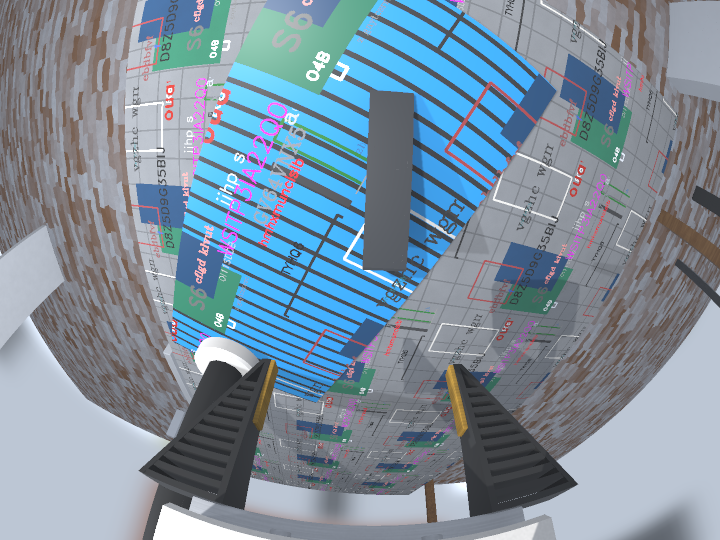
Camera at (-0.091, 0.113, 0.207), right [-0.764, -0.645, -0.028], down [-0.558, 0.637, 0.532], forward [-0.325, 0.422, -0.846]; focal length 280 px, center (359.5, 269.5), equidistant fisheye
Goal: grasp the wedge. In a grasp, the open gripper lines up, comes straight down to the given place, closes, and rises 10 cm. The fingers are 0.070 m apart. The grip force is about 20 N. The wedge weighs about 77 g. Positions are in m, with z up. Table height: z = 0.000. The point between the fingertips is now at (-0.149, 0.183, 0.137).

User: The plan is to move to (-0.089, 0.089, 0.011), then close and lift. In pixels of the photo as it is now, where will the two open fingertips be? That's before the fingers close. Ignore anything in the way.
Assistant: (335, 84) and (441, 89)

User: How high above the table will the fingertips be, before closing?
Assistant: 0.011 m

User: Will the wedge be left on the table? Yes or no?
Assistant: Yes

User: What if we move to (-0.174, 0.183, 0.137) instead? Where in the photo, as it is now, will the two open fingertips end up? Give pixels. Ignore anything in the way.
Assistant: (325, 389) and (477, 387)

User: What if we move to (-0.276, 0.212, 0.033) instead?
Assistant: (411, 348) and (480, 346)

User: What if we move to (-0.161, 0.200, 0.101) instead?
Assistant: (296, 336) and (422, 340)

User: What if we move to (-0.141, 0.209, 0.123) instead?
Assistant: (247, 357) and (388, 366)
